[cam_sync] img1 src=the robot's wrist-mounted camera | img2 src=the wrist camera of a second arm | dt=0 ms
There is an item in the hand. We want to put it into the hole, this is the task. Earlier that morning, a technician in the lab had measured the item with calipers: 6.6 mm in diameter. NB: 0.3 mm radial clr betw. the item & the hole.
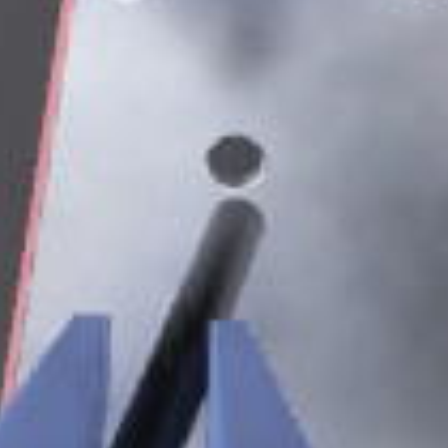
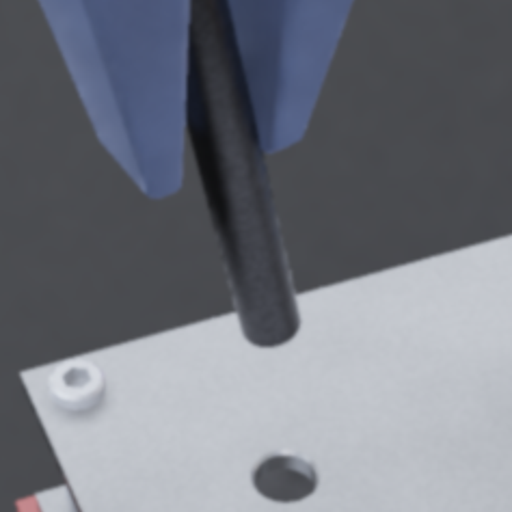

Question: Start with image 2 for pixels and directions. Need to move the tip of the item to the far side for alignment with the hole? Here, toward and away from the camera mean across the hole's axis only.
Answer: No
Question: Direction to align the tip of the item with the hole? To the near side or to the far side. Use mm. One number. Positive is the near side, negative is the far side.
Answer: 3
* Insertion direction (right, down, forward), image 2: [-0.01, 0.62, 0.79]
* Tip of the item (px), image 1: (237, 223)
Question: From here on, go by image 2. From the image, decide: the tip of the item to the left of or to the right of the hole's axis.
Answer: Left
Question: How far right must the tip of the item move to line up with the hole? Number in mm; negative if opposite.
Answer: 2
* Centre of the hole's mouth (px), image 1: (235, 163)
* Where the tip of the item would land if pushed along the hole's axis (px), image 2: (268, 453)
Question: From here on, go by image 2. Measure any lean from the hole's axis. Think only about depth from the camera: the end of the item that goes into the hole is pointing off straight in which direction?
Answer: Away from the camera
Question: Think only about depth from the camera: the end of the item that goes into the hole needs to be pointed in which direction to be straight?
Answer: Toward the camera
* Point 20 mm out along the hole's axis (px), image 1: (233, 248)
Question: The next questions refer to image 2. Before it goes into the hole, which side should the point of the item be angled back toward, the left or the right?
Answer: It should be angled back toward the left.
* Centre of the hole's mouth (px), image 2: (285, 476)
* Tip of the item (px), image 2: (270, 323)
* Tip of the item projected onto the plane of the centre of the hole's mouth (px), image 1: (238, 134)
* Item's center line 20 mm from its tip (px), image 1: (199, 319)
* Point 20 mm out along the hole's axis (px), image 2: (288, 355)
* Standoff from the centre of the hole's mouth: 21 mm
